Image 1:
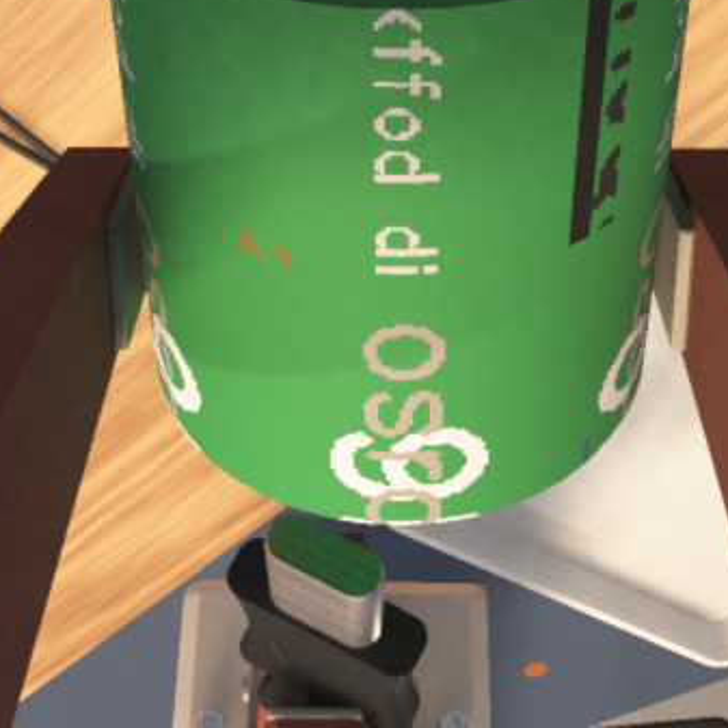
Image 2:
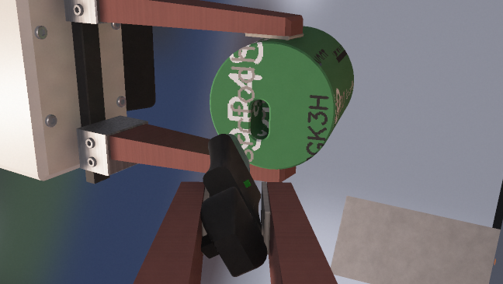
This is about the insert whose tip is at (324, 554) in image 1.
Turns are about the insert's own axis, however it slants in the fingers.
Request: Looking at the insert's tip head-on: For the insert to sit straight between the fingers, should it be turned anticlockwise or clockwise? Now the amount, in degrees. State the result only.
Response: Anticlockwise, 27 degrees

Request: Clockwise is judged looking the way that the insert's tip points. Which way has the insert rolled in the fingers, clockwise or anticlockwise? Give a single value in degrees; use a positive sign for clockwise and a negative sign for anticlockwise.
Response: -27

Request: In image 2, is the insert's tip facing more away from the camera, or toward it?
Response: Away

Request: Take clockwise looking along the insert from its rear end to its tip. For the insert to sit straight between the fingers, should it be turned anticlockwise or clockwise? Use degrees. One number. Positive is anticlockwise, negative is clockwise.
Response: -27

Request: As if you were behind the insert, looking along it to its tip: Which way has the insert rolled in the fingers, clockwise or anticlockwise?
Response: Anticlockwise
